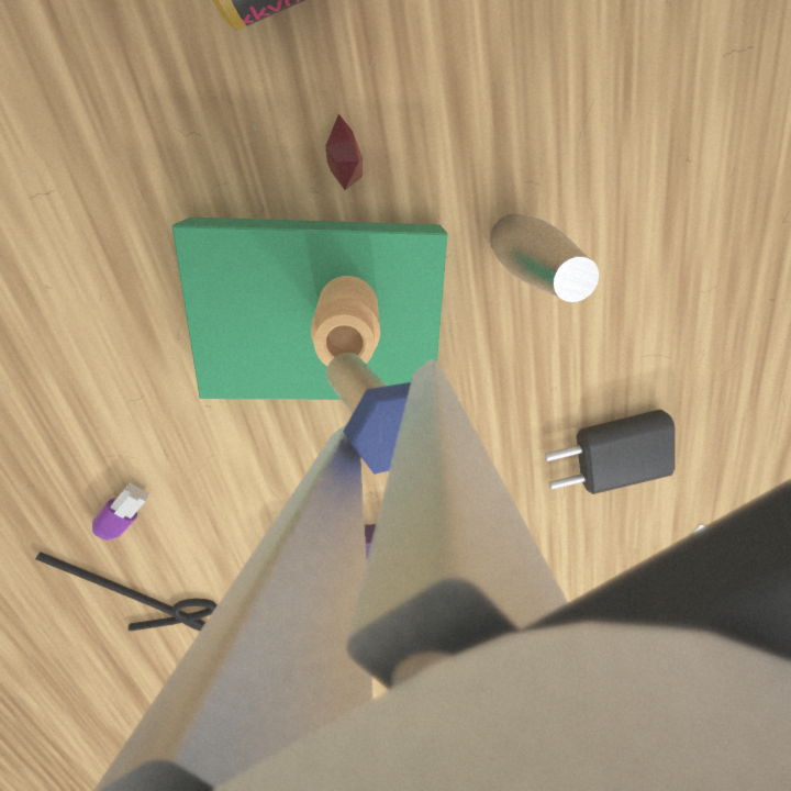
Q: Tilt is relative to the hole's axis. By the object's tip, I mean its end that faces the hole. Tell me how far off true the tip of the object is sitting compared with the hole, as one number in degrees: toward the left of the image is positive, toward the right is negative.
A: 21°
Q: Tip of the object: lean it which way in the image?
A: Right
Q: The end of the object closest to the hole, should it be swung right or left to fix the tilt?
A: It should be swung right.
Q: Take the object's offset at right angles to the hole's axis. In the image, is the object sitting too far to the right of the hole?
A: Yes
